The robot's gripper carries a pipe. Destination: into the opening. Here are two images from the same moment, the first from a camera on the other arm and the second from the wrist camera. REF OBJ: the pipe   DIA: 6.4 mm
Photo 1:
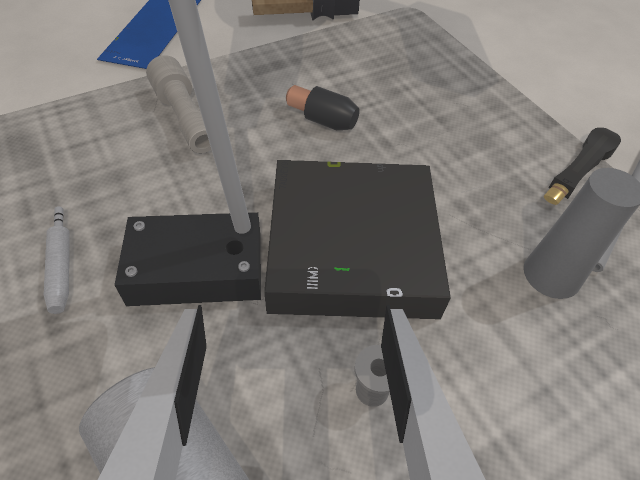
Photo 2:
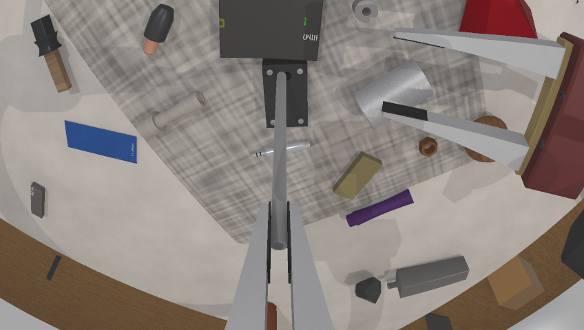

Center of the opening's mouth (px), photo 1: [234, 247]
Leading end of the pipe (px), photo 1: [242, 227]
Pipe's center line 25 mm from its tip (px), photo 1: [230, 182]
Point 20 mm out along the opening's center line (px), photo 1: [229, 215]
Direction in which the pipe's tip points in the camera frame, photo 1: [0.04, 0.60, 0.80]
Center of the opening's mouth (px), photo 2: [286, 76]
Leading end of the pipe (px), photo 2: [281, 75]
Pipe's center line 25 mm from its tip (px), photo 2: [281, 92]
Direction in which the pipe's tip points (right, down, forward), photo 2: [-0.03, -0.66, 0.75]
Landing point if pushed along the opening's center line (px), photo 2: [281, 71]
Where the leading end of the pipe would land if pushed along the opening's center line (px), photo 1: [244, 239]
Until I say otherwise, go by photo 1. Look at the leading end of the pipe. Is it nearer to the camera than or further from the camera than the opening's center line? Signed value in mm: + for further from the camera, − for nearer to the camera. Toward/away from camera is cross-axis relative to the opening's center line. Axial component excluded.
3
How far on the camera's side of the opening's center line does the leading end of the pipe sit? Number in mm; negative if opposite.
-3
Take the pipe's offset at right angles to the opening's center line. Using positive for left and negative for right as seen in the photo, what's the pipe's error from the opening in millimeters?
-4 mm
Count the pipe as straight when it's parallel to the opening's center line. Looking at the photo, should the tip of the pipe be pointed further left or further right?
It should be pointed further left.
